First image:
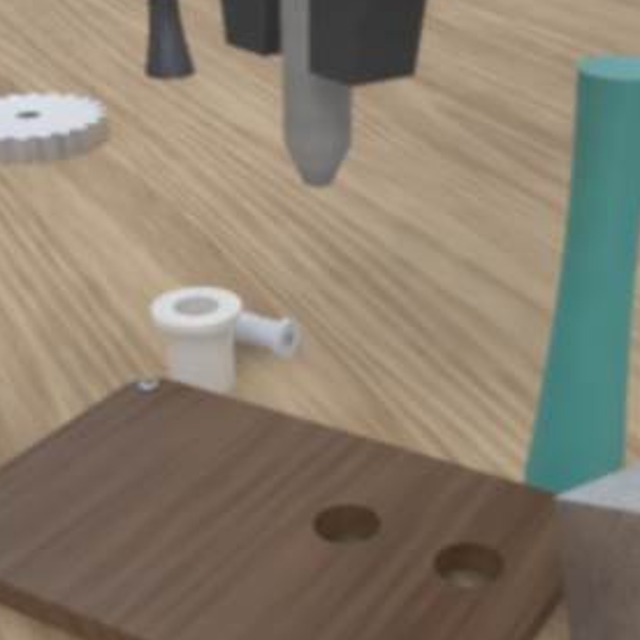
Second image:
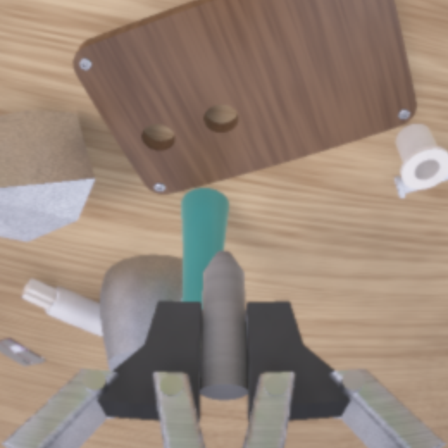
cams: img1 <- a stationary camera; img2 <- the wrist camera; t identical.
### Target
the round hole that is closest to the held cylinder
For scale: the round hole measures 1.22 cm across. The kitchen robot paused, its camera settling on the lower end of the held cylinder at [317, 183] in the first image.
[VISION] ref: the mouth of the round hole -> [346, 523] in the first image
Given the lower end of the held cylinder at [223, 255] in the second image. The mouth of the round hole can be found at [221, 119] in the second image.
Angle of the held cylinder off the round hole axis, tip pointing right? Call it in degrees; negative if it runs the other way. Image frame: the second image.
0

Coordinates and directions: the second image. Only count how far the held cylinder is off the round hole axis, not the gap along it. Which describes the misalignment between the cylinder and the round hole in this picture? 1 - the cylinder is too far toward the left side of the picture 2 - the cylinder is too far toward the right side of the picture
2

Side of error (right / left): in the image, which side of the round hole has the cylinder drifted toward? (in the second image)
Right

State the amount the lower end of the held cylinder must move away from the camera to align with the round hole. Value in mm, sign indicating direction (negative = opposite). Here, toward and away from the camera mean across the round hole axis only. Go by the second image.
3.5

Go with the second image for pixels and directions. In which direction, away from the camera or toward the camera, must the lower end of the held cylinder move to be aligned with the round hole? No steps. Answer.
Away

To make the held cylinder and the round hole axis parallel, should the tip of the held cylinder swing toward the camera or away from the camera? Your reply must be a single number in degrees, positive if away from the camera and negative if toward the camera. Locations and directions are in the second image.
2
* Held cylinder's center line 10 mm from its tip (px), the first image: [317, 113]
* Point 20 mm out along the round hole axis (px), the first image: [345, 426]
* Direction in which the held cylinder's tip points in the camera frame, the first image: [-0.03, 0.83, 0.56]
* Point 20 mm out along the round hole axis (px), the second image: [220, 156]
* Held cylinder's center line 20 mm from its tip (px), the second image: [223, 324]
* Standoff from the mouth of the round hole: 62.2 mm
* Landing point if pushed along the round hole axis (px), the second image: [224, 111]
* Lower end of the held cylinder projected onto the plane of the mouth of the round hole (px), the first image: [327, 527]
